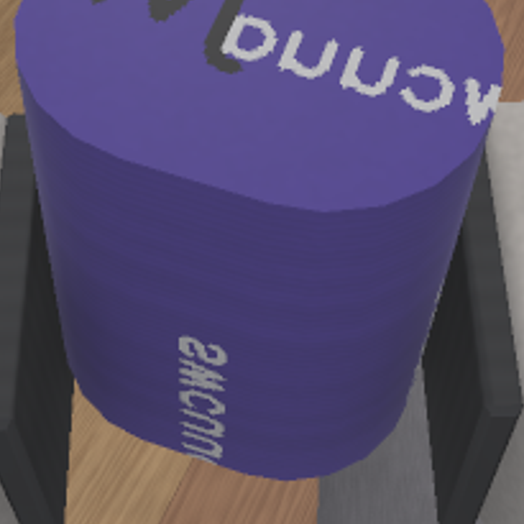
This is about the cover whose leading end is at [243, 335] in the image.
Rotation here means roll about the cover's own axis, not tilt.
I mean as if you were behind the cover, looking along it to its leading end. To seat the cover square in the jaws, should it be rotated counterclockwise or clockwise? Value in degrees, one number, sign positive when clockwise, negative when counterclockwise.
-20
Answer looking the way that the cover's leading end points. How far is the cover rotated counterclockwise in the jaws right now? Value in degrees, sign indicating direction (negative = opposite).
-20
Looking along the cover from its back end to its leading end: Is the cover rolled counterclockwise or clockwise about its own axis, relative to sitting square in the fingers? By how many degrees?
20° clockwise
